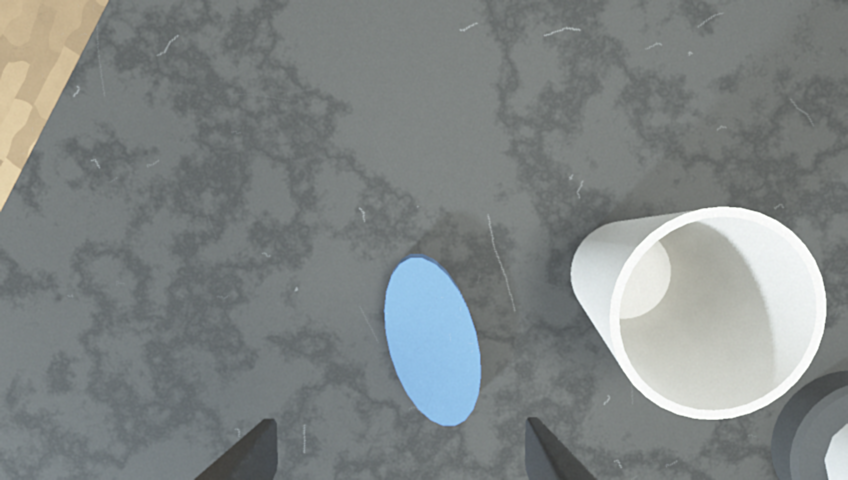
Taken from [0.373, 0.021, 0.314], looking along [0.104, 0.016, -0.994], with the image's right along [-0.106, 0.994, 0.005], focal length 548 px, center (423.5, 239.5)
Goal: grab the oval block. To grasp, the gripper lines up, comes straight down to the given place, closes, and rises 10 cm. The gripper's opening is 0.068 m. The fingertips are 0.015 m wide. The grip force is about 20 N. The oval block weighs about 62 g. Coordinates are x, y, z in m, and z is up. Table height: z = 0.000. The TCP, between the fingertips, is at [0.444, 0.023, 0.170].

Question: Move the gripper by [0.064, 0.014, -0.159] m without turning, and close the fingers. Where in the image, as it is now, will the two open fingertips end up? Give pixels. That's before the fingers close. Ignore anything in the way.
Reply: [365, 420] and [483, 419]

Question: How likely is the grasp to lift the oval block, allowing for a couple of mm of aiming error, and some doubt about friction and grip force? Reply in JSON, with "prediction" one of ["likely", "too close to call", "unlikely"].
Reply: {"prediction": "unlikely"}
